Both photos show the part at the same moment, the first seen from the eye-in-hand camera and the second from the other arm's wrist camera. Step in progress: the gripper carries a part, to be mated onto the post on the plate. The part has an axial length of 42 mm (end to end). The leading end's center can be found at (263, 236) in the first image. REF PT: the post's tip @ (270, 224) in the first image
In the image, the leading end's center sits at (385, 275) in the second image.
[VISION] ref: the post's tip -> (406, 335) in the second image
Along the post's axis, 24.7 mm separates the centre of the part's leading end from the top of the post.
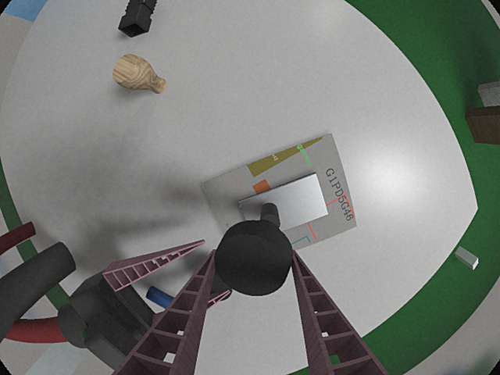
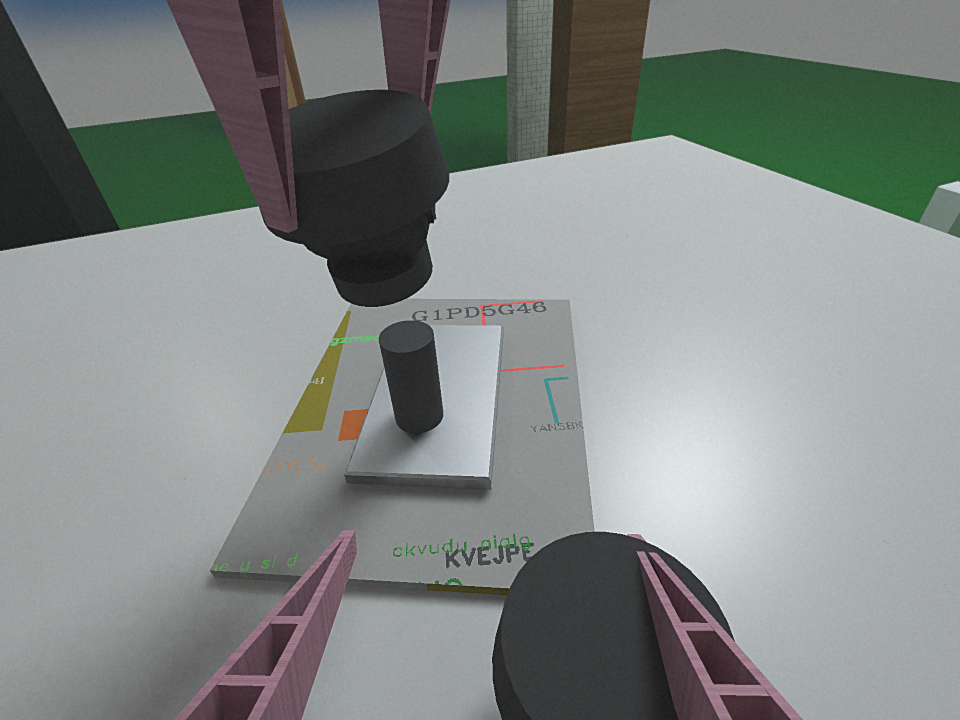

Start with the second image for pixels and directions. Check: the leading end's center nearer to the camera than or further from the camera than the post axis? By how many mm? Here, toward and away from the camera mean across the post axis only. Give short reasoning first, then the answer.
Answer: The second image: leading end at (385, 275), post at (406, 335)
The first image: leading end at (263, 236), post at (270, 224)
Let g be the gap along the axis, d the offset away from the second image's camera, and s the offset to the right in the second image
s ≈ -3.1 mm
In the second image it looks 17.9 mm out along the axis: 0.82 g + 0.57 d + 0.01 s = 17.9
In the first image it looks -5.2 mm across the axis (right is positive): 0.82 d + 0.57 s = -5.2
Solving: g = 24.8 mm, d = -4.2 mm
Answer: 4.2 mm nearer

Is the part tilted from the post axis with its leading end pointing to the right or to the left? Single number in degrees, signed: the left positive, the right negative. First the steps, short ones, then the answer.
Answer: Leading end at (385, 275)
30 mm back along its center line: (352, 175)
If it were straight, that would be at (365, 167)
The difference has a component of 14.3 px to the left
At about 4.16 px/mm, that's 14.3 / 4.16 = 3.4 mm
Its rear end leans asin(3.4 / 30) = 7° that way, so its leading end points to the right
Answer: -7

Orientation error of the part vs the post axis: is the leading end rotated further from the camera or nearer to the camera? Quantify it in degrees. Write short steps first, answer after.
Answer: If it were straight, the part would be seen about 62° from end-on
It's seen about 55° from end-on
Its rear end leans 62 - 55 = 7° nearer to the camera, so its leading end points further from the camera
Answer: 7° further
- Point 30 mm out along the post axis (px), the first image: (270, 240)
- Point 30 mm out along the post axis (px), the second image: (392, 250)
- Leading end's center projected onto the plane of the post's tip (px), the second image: (397, 344)
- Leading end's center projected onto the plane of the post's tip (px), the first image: (264, 224)

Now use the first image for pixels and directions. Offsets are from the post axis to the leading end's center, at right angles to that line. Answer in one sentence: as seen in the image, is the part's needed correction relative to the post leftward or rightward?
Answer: Its needed correction is rightward.
